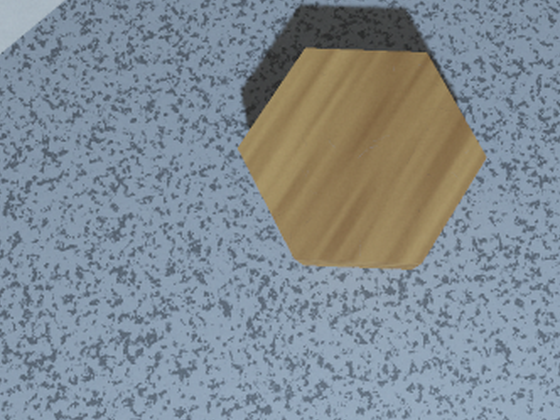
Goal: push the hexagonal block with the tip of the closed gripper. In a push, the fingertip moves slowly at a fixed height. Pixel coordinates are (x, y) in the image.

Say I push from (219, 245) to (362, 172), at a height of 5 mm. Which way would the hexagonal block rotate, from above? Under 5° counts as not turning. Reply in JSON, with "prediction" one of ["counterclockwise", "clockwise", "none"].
{"prediction": "none"}
